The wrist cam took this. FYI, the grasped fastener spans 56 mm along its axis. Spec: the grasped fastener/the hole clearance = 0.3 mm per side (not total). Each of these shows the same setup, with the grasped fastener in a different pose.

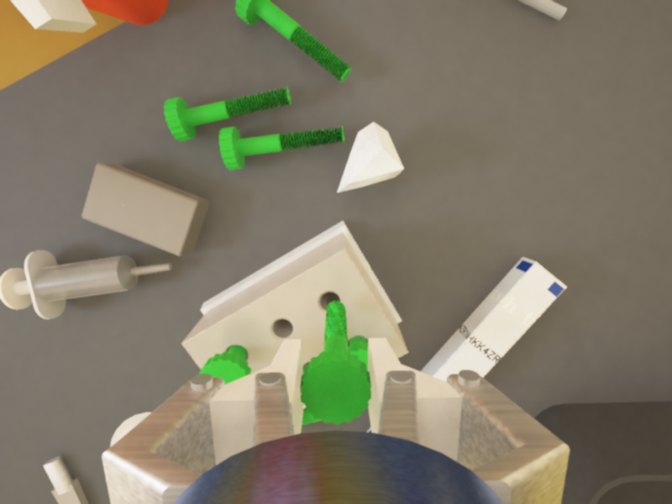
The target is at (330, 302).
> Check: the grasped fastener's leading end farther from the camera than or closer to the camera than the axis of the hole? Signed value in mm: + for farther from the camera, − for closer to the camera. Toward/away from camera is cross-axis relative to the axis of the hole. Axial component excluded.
0.8
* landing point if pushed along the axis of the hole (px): (335, 304)

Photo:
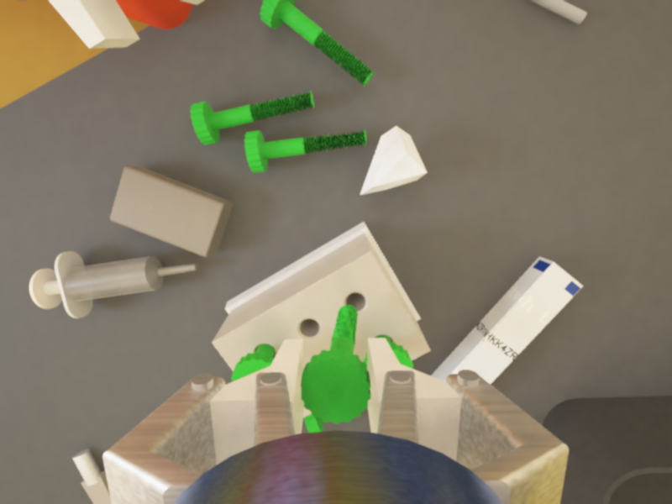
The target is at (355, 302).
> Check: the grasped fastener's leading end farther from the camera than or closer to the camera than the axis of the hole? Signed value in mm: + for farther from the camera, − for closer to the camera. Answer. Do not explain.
-0.5
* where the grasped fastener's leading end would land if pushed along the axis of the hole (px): (347, 302)

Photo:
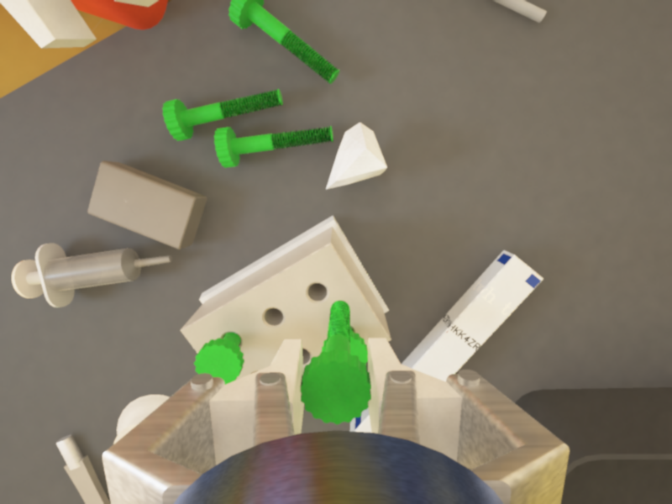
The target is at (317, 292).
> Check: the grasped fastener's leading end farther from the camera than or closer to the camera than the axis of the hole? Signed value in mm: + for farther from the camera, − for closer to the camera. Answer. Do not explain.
-0.8
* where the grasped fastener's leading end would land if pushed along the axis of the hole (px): (340, 292)

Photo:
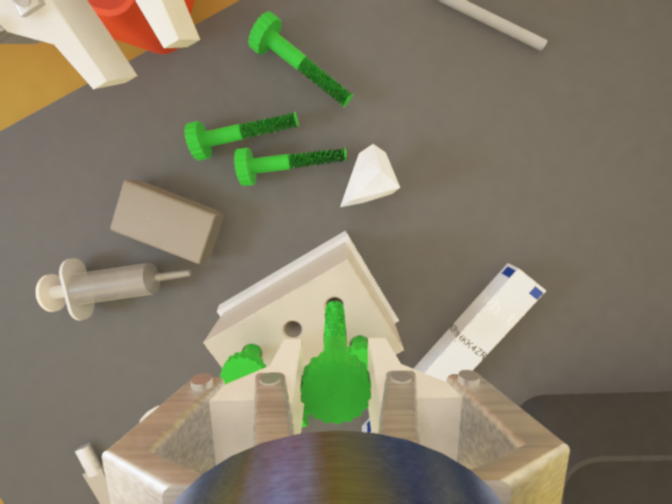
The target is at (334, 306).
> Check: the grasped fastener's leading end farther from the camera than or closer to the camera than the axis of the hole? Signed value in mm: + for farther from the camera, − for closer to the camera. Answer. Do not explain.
-9.3
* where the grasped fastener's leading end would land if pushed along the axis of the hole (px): (334, 287)

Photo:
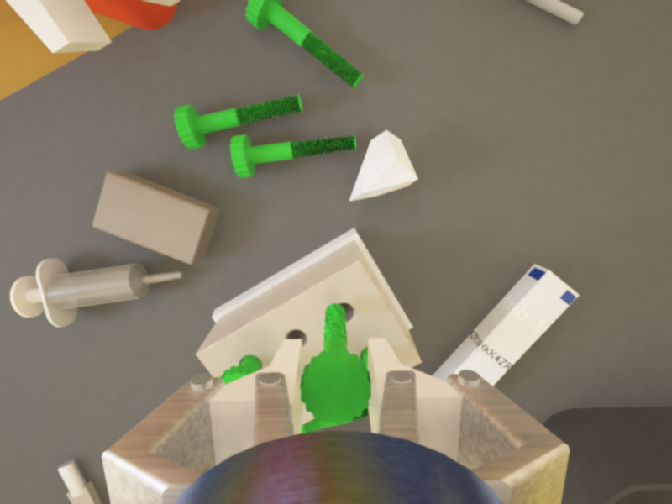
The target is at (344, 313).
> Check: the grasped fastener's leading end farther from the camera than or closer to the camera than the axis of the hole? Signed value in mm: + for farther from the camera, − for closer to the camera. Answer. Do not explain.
-2.9
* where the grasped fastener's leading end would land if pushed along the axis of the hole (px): (334, 307)

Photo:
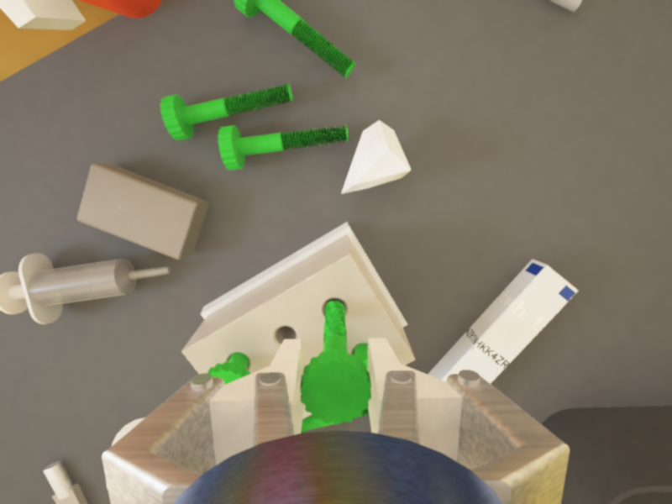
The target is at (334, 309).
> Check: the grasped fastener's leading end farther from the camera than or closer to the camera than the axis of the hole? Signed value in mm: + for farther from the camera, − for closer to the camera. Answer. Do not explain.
0.0
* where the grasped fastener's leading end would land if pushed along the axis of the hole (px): (334, 309)

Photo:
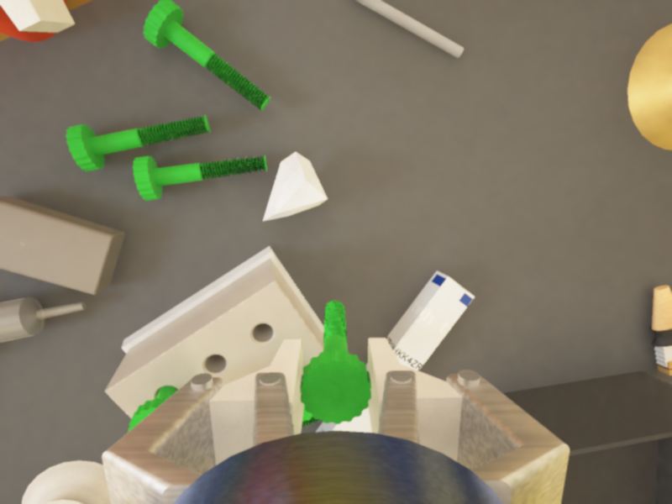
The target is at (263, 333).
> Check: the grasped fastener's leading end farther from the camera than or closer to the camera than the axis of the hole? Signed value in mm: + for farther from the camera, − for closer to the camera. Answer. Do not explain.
-5.6
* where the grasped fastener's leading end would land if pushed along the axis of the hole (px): (329, 299)

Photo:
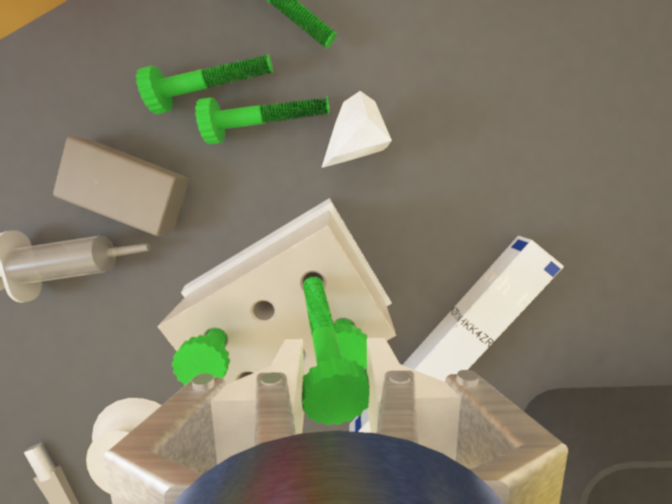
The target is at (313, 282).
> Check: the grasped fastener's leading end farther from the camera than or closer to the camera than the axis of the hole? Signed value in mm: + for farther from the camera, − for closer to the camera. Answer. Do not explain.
0.3
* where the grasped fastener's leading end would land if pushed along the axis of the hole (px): (313, 283)
